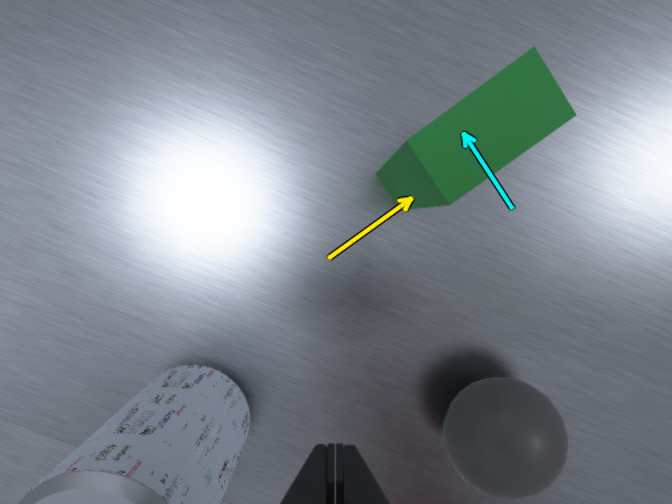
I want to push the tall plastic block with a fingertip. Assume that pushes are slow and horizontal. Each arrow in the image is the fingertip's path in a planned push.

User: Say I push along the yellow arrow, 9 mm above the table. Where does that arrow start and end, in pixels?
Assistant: From (329, 257) to (410, 198)

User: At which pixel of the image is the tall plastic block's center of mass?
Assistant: (446, 153)

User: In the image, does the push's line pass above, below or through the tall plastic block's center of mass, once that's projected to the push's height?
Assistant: Below it

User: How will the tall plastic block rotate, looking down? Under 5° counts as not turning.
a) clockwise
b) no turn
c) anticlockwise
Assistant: c
